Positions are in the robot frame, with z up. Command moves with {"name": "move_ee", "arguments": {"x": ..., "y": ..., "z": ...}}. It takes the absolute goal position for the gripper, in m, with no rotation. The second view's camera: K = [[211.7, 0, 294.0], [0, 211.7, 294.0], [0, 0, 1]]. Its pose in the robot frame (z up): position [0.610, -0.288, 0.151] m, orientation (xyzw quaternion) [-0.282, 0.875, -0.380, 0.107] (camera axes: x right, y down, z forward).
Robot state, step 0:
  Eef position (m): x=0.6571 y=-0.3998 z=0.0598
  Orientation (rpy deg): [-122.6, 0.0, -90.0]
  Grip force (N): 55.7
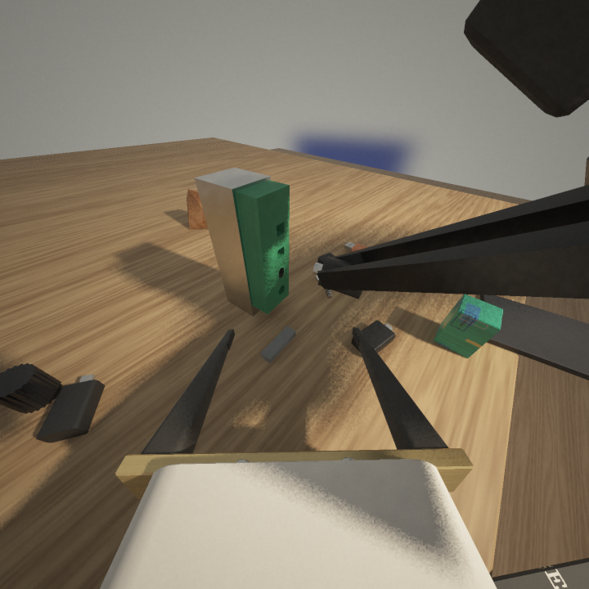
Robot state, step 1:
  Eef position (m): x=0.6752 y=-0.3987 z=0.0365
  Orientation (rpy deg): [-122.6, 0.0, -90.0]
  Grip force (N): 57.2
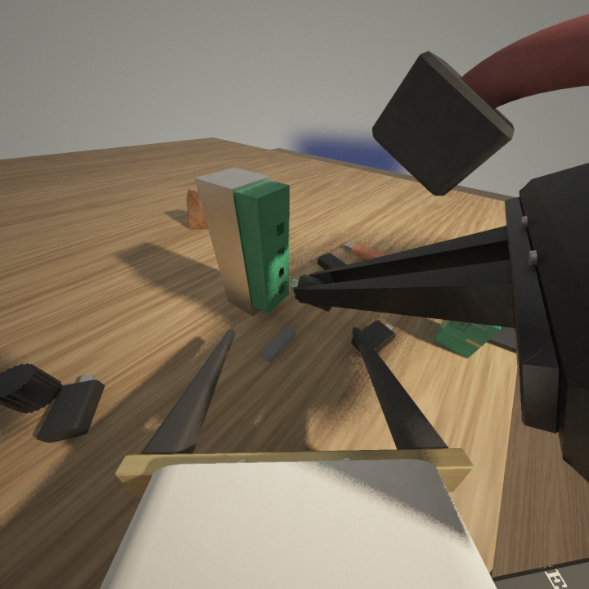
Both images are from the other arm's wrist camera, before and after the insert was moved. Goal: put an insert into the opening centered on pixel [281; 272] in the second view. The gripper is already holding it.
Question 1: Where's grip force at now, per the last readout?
57.2 N

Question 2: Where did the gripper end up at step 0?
x=0.6571 y=-0.3998 z=0.0598
